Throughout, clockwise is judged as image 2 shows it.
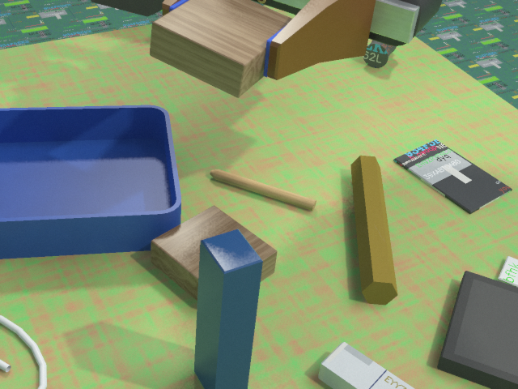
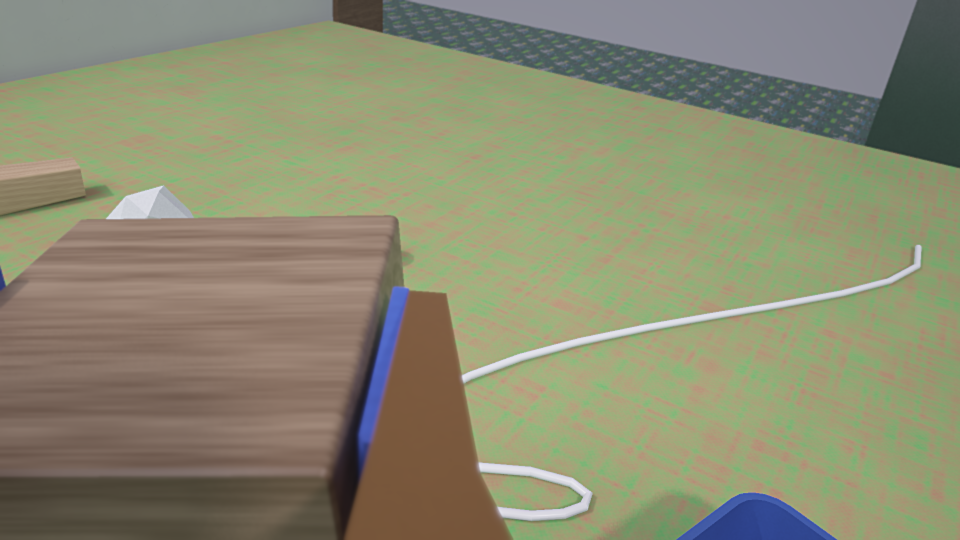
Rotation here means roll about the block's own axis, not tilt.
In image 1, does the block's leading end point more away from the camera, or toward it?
toward
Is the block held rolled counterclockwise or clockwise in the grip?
counterclockwise
